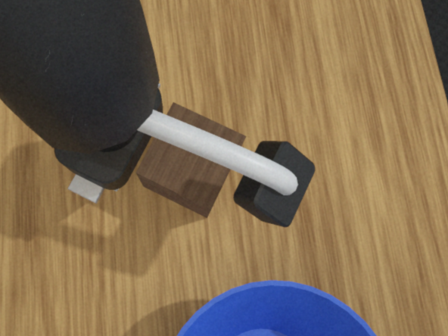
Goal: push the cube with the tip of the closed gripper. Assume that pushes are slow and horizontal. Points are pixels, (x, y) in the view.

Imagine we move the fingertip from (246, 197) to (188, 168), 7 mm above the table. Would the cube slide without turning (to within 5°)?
Yes.
